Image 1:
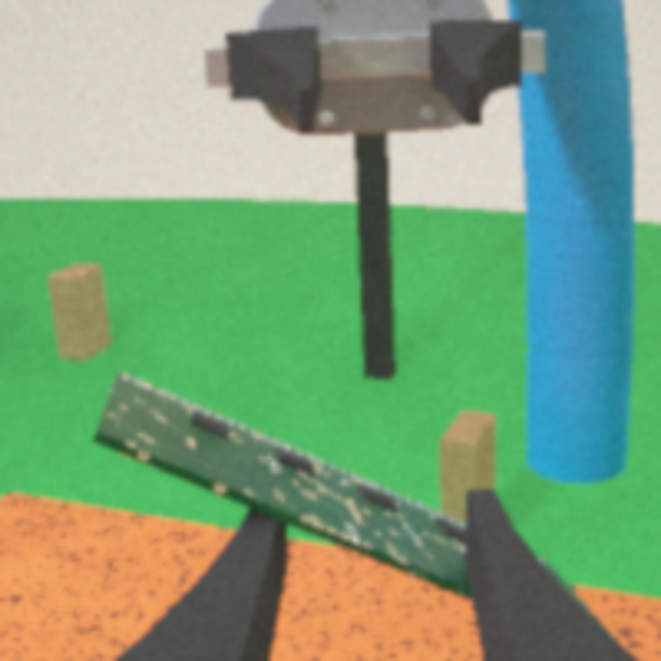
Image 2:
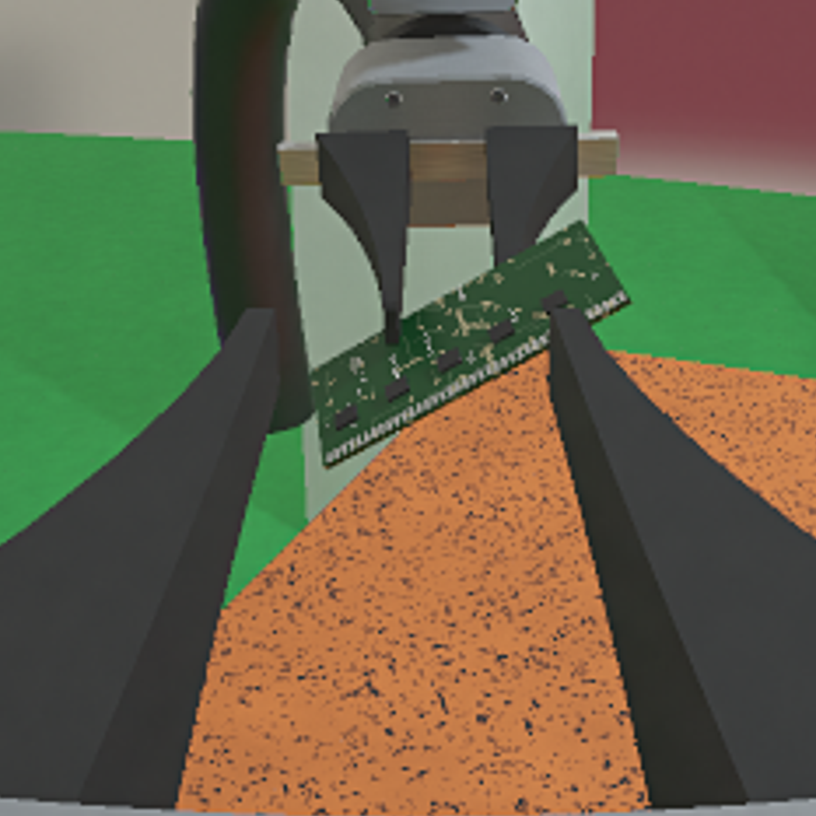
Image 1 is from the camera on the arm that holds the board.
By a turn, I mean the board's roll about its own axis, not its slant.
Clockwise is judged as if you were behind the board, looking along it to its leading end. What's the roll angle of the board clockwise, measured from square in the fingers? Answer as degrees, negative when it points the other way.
27
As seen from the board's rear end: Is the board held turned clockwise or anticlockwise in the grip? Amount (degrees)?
clockwise, 27°
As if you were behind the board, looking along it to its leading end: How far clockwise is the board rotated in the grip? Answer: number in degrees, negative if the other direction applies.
27
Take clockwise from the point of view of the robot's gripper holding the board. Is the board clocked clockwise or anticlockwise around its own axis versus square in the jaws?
clockwise
